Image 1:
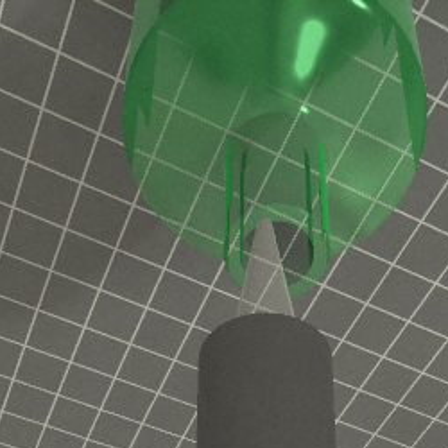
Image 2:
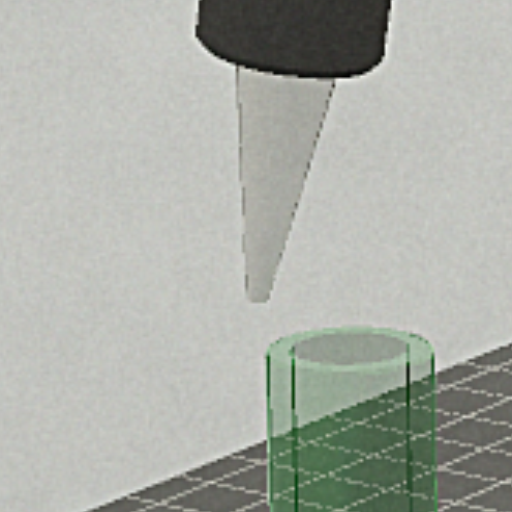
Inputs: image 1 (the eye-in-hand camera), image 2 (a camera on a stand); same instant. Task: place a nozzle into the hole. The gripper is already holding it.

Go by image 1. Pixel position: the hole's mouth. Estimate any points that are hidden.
[276, 255]
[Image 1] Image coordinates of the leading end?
[264, 223]
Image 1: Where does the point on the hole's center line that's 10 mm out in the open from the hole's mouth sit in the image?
[277, 296]
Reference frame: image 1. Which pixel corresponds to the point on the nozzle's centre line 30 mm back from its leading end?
[265, 390]
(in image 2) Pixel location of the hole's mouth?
[349, 348]
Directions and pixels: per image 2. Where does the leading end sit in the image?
[256, 300]
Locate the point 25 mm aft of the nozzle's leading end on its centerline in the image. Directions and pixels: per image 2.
[289, 47]
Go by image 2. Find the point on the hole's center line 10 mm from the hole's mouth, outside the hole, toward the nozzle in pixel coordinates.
[347, 247]
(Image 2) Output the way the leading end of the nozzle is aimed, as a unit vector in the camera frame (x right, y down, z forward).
[-0.13, 0.92, 0.37]
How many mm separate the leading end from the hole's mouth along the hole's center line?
5.1 mm
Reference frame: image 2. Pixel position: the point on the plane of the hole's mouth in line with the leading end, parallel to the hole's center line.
[258, 350]
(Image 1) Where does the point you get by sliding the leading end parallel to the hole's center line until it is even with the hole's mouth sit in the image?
[264, 202]
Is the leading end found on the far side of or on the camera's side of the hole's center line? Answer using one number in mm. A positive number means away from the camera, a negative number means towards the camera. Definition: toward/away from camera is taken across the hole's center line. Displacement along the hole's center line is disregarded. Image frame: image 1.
-8.7
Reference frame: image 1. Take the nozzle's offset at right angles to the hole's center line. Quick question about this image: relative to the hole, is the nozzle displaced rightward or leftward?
It's displaced leftward.
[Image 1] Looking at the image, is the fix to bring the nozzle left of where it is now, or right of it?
The fix is to bring it right.
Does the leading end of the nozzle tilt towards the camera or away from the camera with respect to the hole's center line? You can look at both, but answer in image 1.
towards
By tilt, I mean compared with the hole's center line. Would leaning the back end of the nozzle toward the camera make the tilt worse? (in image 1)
No
